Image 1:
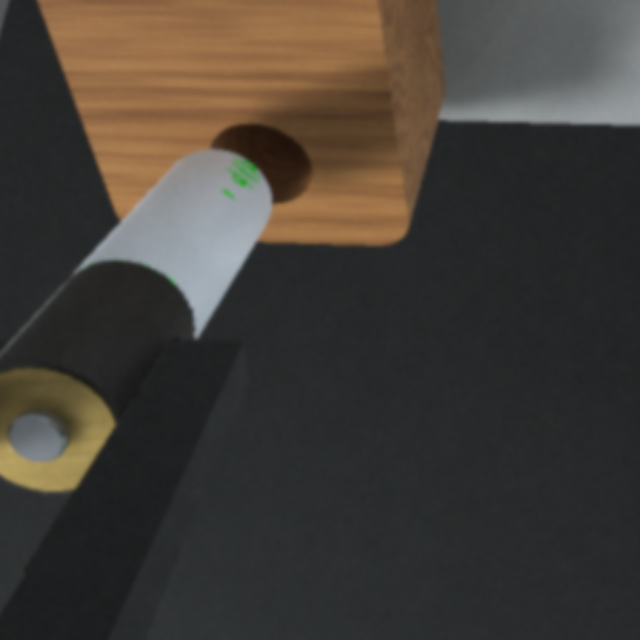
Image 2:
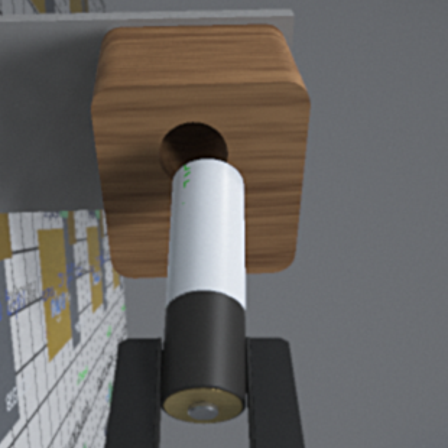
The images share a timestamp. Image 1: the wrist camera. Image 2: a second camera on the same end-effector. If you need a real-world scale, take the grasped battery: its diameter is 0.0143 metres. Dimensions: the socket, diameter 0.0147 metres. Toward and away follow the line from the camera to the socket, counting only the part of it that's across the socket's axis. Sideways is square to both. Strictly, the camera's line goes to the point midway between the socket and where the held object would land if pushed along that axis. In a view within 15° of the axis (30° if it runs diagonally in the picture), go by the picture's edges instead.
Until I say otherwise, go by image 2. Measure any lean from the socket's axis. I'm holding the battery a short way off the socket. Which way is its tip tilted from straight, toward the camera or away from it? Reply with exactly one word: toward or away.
toward

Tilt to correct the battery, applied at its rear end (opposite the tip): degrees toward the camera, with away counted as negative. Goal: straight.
16°

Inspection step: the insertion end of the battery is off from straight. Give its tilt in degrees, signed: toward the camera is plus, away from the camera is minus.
16°

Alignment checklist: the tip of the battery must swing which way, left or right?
left

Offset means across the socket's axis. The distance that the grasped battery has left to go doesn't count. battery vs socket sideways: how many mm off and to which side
2.3 mm, right

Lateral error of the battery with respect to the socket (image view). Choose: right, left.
Right

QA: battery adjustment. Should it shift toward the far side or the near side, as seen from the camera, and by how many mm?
Near side, 1.9 mm
